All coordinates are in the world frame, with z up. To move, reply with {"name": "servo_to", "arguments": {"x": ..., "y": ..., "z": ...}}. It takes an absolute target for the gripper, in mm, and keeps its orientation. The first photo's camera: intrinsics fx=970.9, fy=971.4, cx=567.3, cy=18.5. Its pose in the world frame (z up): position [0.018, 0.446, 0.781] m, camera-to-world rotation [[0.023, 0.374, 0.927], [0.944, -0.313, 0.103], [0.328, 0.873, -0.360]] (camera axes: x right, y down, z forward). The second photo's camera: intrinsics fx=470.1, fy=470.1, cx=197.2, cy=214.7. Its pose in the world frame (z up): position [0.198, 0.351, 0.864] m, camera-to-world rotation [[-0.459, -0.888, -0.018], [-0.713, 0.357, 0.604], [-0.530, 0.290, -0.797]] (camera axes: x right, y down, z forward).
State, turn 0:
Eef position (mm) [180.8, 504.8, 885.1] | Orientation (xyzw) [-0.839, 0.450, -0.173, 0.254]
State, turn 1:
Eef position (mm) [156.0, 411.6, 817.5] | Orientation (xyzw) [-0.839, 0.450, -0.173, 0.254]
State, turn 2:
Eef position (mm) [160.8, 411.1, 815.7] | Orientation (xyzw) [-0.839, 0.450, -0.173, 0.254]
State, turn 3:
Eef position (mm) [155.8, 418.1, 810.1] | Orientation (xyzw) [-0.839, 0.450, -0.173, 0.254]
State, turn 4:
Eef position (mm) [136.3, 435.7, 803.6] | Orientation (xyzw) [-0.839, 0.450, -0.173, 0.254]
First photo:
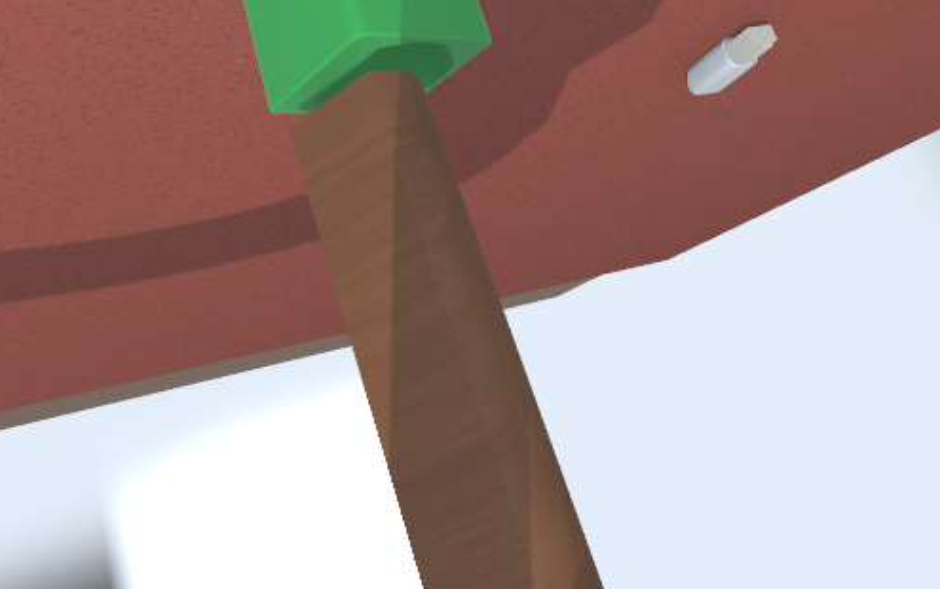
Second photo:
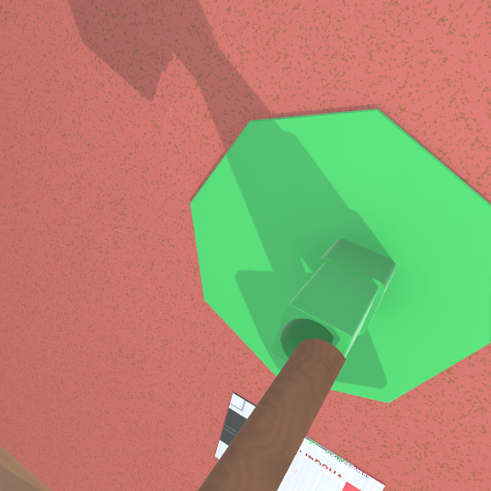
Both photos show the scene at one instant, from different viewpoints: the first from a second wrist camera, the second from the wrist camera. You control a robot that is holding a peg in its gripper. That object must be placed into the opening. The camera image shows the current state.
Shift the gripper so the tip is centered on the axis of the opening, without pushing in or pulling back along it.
{"name": "servo_to", "arguments": {"x": 140.8, "y": 439.5, "z": 803.6}}

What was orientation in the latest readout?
[-0.839, 0.450, -0.173, 0.254]

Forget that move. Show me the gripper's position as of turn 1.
[156.0, 411.6, 817.5]
